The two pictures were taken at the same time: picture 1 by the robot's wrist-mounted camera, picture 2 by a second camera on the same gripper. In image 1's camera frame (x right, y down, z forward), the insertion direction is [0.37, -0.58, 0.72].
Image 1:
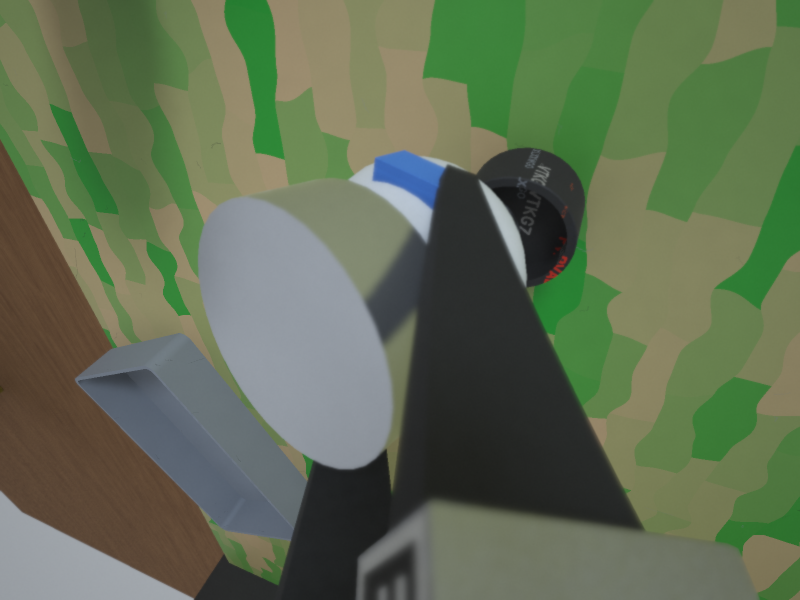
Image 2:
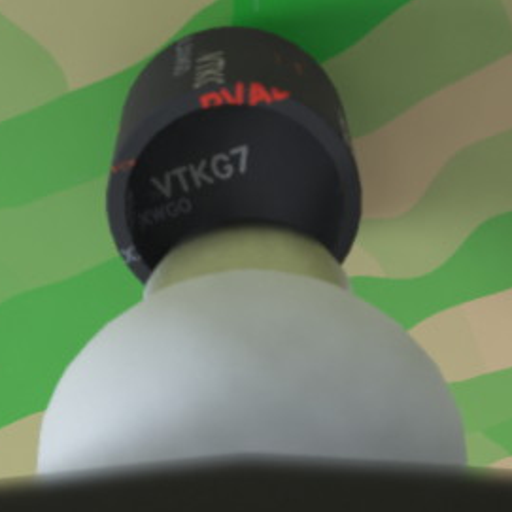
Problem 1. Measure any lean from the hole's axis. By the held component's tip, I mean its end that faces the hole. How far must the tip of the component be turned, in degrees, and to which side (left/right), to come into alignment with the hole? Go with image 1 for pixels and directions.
20 degrees, left
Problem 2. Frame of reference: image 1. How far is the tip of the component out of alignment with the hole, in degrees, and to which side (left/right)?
20 degrees, right
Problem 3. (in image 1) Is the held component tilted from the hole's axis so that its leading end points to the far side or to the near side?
Far side
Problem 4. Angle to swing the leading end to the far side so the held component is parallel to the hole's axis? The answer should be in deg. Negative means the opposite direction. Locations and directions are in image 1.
-4
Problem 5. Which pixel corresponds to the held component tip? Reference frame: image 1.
(482, 235)
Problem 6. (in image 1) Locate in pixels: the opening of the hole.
(510, 236)
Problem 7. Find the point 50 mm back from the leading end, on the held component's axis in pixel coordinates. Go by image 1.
(370, 294)
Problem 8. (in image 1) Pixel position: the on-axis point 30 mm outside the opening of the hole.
(487, 292)
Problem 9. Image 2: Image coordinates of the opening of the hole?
(234, 213)
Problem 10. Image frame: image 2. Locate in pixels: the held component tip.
(247, 276)
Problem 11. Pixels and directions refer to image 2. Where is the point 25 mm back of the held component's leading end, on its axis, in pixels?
(250, 416)
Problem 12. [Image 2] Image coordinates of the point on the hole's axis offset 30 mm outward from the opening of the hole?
(236, 325)
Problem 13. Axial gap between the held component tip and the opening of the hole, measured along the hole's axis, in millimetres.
5 mm
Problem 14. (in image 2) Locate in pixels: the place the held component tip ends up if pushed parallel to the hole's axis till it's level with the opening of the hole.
(247, 258)
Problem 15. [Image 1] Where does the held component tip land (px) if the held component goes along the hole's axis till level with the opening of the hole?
(486, 227)
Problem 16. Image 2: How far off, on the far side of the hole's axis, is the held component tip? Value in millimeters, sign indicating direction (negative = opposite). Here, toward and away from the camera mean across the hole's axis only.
+8
